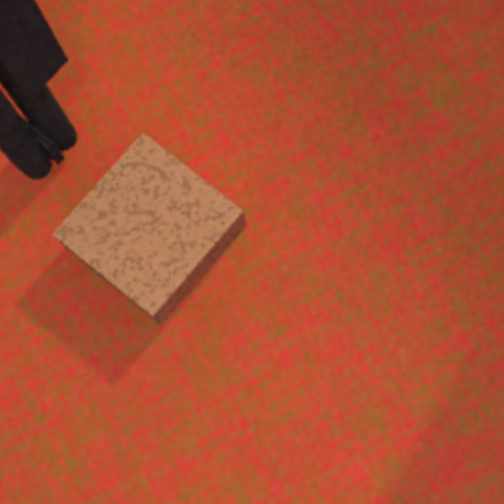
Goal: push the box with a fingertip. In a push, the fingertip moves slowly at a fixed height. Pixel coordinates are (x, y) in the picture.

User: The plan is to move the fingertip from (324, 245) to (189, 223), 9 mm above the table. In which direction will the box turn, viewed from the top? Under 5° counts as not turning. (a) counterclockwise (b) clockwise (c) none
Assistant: a
